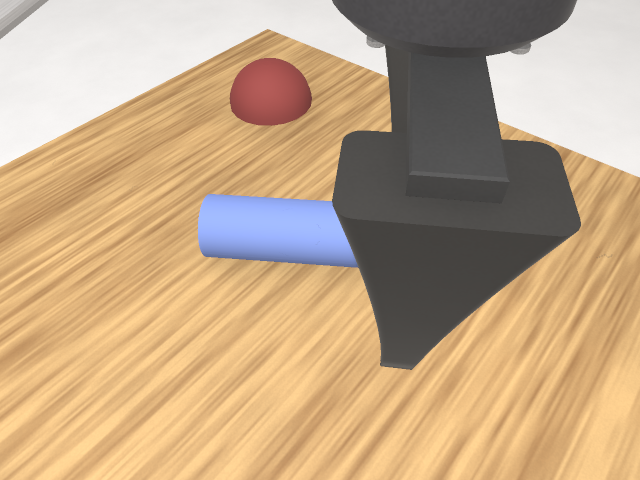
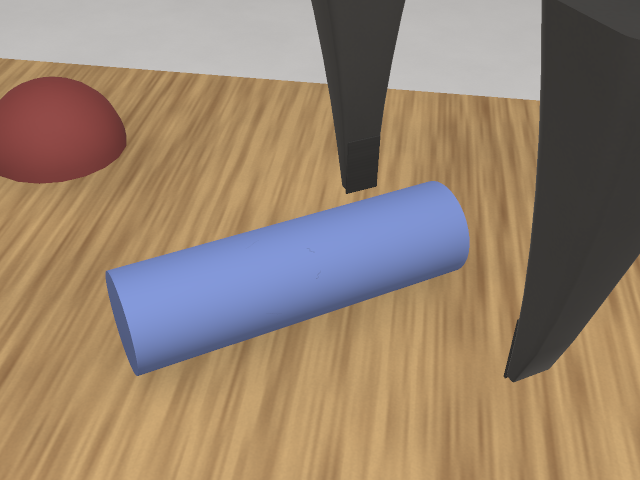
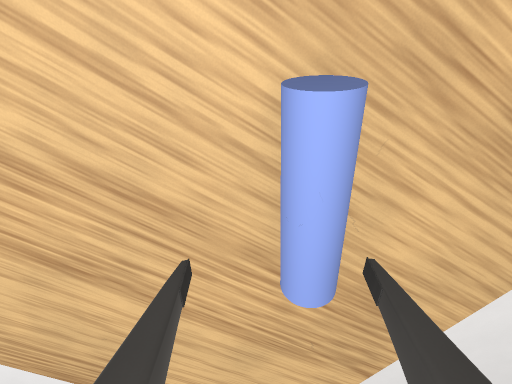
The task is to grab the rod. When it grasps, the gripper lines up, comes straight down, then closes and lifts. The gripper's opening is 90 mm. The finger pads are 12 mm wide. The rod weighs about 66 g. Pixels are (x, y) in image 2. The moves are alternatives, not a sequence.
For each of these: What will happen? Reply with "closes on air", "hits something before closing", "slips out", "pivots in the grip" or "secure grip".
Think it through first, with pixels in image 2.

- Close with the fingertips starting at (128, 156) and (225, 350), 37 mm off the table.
Way in: clear.
Between the pads: nothing. They close 7 mm short of it.
Answer: closes on air

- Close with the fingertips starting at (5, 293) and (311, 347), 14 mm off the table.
Way in: clear.
The fingers overlap it by 16 mm from their tips.
They meet a corner or a slope.
That's too steep for friction to hold.
Answer: slips out
